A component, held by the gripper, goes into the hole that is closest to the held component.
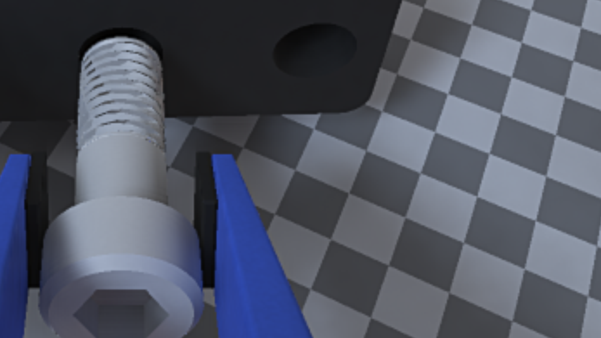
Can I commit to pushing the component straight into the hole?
No. Swing the component's tail end 2° right and 9° away from the camera, pivoting on its tip. Then guide it straight in.
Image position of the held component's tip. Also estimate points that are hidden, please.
[121, 65]
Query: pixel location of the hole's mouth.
[120, 55]
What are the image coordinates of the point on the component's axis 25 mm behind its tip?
[121, 163]
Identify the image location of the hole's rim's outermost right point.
[163, 53]
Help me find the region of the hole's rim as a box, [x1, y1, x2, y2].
[78, 27, 163, 81]
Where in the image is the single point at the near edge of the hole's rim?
[119, 27]
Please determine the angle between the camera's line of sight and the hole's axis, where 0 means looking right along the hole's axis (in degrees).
50°
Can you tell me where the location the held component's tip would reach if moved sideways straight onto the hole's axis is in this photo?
[121, 65]
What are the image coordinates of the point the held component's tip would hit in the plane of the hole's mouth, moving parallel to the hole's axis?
[120, 55]
